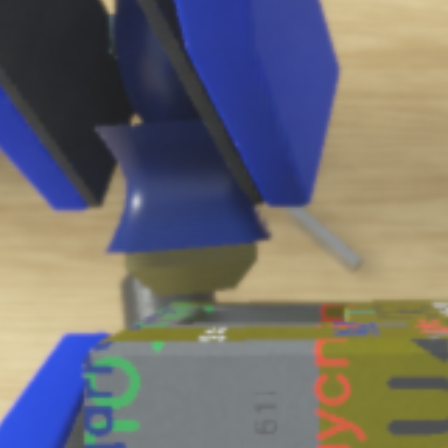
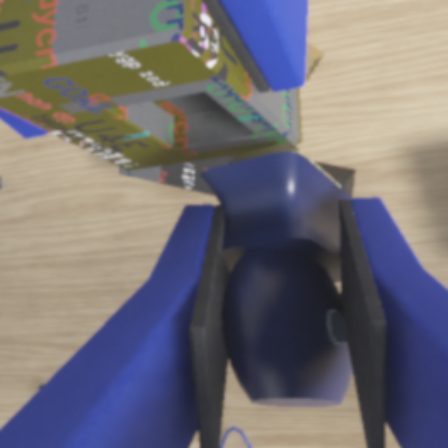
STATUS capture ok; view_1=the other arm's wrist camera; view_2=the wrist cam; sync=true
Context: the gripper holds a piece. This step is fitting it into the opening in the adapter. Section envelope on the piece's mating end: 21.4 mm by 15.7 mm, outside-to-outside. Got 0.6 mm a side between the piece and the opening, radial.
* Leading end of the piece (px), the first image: [197, 285]
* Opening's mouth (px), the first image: [268, 313]
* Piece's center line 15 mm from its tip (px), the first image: [188, 168]
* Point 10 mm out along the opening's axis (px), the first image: [267, 223]
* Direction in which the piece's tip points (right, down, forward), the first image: [0.08, 1.00, 0.06]
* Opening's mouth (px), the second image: [187, 124]
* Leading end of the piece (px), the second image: [281, 158]
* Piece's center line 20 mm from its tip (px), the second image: [288, 262]
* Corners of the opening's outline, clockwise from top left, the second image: [107, 109], [203, 92], [256, 136], [173, 149]
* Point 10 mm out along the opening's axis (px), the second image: [186, 180]
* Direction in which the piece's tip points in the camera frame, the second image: [-0.07, -0.90, 0.43]
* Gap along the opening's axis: 2.1 mm
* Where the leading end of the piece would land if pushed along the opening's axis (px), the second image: [280, 148]
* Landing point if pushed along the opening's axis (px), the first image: [197, 302]

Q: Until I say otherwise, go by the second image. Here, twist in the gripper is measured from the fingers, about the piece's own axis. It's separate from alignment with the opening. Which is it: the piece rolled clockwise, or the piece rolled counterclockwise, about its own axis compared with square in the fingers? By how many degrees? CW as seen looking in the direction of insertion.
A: 23° counterclockwise

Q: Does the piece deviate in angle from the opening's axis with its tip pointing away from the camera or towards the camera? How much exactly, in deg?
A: 6° away

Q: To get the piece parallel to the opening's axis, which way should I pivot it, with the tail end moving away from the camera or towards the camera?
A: Away

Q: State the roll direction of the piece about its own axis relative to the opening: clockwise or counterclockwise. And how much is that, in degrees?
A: 5° counterclockwise

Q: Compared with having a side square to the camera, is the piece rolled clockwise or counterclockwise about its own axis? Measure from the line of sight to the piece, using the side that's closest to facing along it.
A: Counterclockwise

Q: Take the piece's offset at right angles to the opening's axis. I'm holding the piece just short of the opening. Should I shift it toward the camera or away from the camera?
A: I should shift it toward the camera.

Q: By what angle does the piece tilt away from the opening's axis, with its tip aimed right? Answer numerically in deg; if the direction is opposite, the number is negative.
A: -1

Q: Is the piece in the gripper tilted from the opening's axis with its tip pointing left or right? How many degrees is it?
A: 1° left

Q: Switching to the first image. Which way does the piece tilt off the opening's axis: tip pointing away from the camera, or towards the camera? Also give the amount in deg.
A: 4° away

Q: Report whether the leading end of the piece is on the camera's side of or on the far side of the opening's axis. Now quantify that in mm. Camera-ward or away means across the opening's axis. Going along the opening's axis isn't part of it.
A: 20.4 mm to the far side

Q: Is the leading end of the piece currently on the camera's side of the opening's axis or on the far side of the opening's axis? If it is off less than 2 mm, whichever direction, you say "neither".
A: Far side
